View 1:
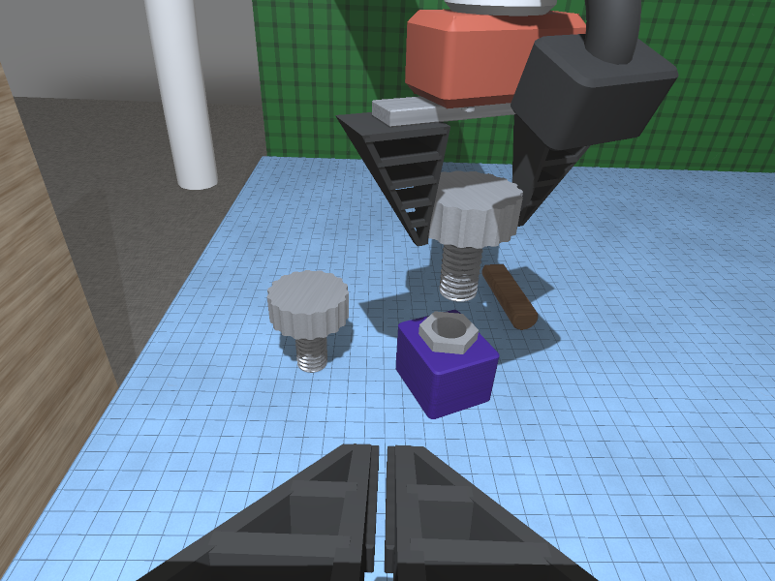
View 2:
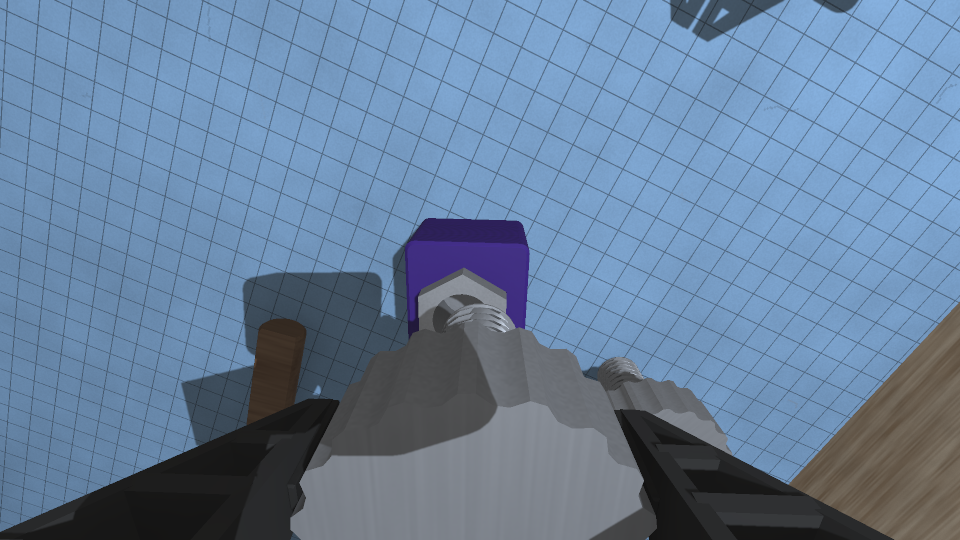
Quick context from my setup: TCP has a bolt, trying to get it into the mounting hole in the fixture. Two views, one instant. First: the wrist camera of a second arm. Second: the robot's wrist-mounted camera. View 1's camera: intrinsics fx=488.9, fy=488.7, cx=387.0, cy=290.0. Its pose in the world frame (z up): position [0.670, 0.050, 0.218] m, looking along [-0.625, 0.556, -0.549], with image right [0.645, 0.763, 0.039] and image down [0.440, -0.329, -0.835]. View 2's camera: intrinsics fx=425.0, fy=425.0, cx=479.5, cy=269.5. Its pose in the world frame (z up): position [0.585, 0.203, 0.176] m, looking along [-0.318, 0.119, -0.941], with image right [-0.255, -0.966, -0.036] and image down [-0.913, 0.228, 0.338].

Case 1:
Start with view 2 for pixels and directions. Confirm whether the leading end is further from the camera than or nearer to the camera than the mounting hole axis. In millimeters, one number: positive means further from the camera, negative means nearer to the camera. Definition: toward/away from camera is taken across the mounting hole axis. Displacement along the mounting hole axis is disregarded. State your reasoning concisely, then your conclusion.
View 2: leading end at [479, 336], mounting hole at [462, 321]
View 1: leading end at [457, 291], mounting hole at [449, 327]
Let g be the gap along the axis, d the offset away from view 2's camera, and s the offset to the right in view 2
s ≈ 5.6 mm
In view 2 it looks 3.1 mm out along the axis: 0.45 g + 0.89 d - 0.04 s = 3.1
In view 1 it looks 19.0 mm out along the axis: 0.8 g + 0.52 d - 0.29 s = 19.0
Solving: g = 34.8 mm, d = -13.9 mm
=> -13.9
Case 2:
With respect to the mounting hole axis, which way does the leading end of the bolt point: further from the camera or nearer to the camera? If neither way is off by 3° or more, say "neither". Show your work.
If it were straight, the bolt would be seen about 29° from end-on
It's seen about 29° from end-on
Its rear end leans 29 - 29 = 0°
=> neither
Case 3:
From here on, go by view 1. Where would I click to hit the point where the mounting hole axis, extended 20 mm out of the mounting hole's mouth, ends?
[452, 299]
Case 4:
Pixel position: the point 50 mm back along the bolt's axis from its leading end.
[468, 202]
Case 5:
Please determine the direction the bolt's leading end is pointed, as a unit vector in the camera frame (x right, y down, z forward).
[-0.02, 0.83, 0.55]
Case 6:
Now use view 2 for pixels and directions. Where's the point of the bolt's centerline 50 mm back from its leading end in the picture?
[474, 502]
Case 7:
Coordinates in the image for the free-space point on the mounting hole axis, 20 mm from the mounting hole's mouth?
[457, 351]
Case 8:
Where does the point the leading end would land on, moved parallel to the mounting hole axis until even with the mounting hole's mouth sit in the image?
[483, 285]
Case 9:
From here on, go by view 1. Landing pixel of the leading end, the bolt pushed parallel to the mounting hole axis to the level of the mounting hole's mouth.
[450, 344]
